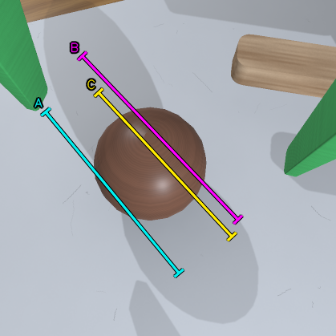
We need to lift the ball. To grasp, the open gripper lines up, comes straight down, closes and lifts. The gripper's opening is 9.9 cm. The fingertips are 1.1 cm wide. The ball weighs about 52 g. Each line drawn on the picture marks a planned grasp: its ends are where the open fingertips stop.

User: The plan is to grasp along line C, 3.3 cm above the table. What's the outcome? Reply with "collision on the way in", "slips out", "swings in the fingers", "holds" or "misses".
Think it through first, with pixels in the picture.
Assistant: Open fingertips: [98, 92] and [231, 236]
Way in: clear.
The fingers overlap it by 2.2 cm from their tips.
Width at the pads: 5.3 cm
Once gripped, the pads press on it about 10° from head-on.
Weight: about 52 g
Center of mass: [150, 163], 0.4 cm horizontally from the middle of where it's gripped
The pads can hold that.
Answer: holds
